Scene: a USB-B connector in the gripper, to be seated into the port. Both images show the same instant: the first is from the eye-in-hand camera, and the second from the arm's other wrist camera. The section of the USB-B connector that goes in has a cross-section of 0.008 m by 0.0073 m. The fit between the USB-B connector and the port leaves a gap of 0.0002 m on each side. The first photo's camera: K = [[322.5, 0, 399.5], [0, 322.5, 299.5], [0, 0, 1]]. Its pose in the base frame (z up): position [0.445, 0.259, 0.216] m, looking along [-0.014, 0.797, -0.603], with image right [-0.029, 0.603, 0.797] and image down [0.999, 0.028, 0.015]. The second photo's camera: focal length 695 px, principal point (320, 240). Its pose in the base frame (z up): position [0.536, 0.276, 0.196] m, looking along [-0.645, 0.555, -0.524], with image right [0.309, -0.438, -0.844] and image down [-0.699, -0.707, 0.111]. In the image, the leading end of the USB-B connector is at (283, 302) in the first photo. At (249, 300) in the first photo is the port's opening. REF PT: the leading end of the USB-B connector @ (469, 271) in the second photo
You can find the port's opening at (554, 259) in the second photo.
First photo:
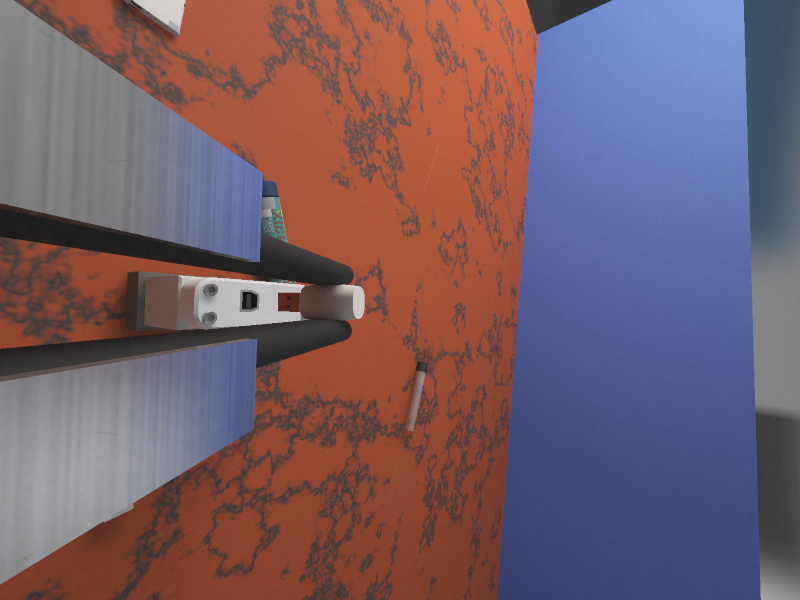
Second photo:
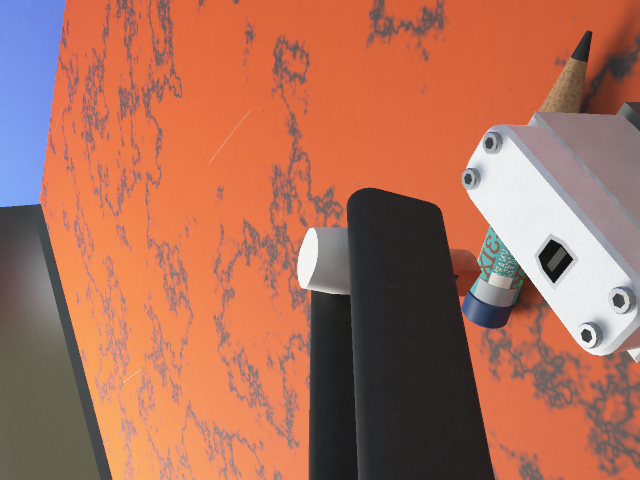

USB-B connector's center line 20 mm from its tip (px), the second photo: (383, 264)
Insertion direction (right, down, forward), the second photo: [0.87, -0.06, 0.48]
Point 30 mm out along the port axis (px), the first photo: (291, 302)
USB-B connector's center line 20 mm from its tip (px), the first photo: (323, 302)

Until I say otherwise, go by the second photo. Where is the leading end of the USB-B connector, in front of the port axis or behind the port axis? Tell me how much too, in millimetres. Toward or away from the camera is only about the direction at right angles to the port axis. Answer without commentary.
1 mm in front

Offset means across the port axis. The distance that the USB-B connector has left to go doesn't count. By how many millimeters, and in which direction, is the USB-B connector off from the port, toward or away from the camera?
1 mm toward the camera
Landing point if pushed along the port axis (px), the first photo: (247, 301)

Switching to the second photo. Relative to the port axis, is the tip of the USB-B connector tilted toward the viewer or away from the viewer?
Toward

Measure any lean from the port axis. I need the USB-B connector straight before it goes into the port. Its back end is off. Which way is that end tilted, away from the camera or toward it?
Away from the camera.
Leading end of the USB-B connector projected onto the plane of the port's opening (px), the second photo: (556, 262)

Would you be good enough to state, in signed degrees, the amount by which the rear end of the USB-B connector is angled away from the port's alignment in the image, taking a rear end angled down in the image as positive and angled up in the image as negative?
-9.2°

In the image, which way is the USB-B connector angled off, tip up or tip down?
Tip down
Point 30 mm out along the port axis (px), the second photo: (452, 269)

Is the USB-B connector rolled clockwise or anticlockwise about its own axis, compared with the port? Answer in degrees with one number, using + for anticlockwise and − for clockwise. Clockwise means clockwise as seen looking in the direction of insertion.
0.0

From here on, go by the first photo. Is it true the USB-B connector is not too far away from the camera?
Yes
